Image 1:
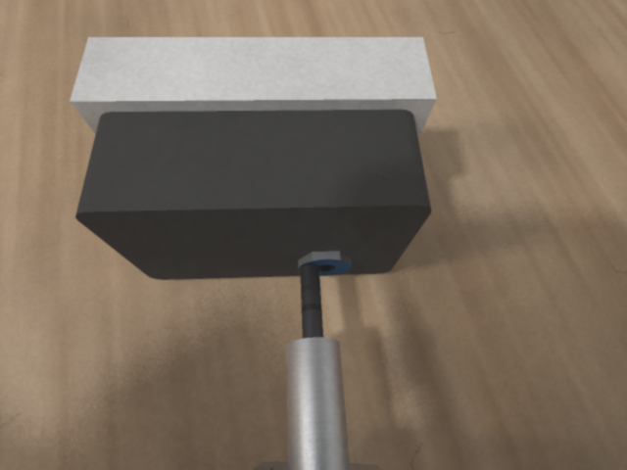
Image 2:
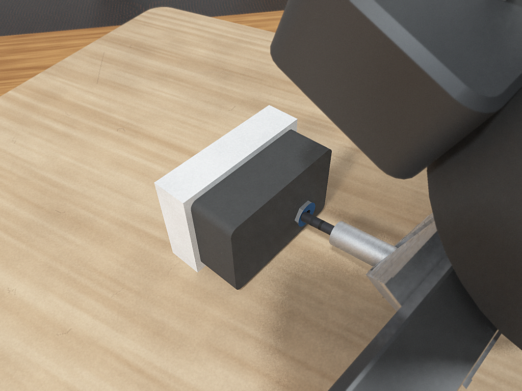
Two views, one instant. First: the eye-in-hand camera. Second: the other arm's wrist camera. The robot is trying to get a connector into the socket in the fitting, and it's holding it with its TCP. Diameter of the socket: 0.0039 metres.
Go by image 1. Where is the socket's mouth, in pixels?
[325, 268]

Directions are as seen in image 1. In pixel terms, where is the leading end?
[309, 266]

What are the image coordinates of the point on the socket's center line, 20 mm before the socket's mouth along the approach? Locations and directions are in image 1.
[331, 383]

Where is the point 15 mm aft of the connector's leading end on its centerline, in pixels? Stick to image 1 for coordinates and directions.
[313, 351]

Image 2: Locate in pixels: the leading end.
[302, 215]

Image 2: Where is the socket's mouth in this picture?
[306, 214]

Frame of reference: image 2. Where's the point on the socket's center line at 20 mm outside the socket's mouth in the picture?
[354, 243]

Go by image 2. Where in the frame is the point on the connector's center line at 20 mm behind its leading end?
[352, 240]

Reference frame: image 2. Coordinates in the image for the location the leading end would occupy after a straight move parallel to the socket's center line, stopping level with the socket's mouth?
[302, 215]

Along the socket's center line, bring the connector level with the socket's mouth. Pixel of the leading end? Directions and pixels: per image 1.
[309, 264]

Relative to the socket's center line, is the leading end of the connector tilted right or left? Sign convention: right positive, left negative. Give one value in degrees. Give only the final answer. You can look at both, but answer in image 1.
-1

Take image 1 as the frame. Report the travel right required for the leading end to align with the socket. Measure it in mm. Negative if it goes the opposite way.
+2.8

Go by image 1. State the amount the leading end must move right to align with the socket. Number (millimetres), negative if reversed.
+2.8

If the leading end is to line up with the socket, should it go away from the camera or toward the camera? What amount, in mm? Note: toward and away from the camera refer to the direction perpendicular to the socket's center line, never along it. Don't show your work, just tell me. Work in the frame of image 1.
2.3 mm away

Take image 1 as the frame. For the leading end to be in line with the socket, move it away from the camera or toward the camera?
Away

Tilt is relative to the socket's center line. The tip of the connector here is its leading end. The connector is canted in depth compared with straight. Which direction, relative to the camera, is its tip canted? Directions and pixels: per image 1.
Away from the camera

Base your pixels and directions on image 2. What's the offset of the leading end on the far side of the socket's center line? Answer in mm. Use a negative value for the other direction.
-3.5

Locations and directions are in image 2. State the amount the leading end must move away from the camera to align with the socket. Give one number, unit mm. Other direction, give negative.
+3.5

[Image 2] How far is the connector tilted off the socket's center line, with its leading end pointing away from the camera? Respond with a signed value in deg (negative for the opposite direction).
+5

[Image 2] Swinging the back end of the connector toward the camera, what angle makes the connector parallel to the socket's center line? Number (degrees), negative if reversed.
-5
